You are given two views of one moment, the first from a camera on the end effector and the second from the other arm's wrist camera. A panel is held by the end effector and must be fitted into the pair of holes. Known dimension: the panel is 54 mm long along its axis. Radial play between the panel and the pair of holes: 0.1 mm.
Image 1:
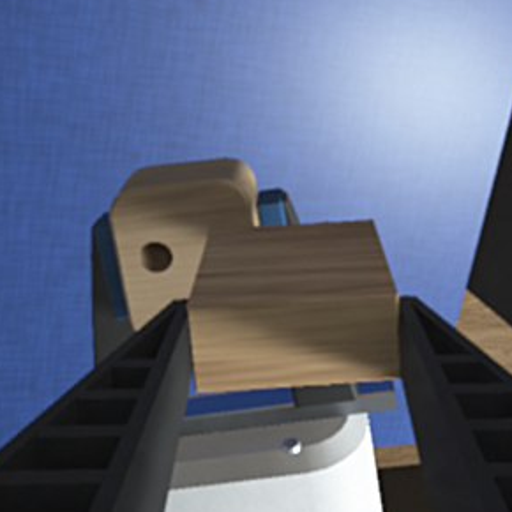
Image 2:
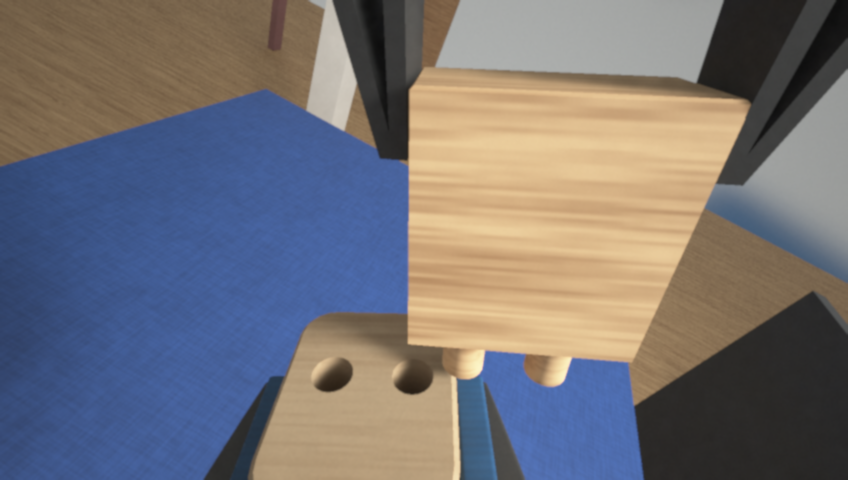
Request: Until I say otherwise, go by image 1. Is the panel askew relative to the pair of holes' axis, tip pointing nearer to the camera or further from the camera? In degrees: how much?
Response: further, 3 degrees
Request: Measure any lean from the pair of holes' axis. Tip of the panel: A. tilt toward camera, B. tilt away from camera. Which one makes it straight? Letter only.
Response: A
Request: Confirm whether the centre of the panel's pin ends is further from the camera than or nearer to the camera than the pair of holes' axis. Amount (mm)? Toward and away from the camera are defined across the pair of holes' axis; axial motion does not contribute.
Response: nearer, 9.6 mm
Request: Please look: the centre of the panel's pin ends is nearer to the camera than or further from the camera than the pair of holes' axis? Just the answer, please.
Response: nearer
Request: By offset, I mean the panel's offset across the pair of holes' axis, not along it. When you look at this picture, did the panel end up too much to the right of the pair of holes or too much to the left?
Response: right
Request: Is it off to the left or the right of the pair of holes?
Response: right
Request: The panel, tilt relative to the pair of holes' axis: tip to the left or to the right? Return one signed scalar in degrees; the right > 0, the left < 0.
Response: 0
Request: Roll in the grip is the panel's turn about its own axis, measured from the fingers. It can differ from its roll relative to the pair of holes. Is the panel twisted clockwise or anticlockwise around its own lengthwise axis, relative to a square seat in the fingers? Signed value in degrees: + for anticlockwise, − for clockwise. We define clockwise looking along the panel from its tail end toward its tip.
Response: 3
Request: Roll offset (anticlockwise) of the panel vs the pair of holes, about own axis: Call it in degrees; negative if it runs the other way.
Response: -3
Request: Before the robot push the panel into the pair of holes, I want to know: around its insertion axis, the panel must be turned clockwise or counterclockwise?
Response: Counterclockwise
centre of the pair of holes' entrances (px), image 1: (188, 253)
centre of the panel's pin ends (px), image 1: (293, 238)
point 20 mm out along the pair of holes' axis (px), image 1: (175, 291)
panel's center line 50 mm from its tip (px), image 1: (295, 335)
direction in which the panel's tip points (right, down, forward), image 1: [-0.01, -0.22, 0.98]
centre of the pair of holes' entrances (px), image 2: (372, 375)
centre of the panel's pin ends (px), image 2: (502, 367)
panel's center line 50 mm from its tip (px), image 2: (554, 110)
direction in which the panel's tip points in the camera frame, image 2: [-0.03, 0.85, 0.53]
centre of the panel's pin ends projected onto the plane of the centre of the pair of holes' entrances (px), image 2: (501, 371)
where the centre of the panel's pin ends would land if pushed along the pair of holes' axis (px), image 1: (293, 236)
